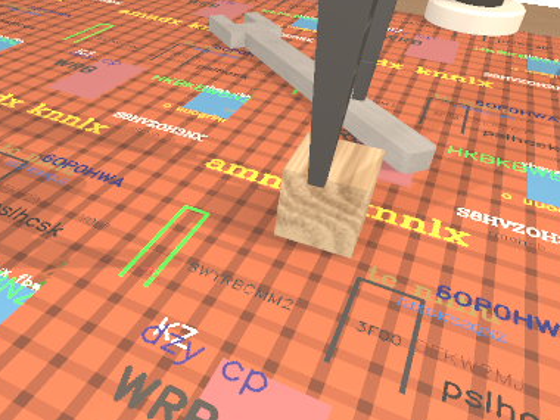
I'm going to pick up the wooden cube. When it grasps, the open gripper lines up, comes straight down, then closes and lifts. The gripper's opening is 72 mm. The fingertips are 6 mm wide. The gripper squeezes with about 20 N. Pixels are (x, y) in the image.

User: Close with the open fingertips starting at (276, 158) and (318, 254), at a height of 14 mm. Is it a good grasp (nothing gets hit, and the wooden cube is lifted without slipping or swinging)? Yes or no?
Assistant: No
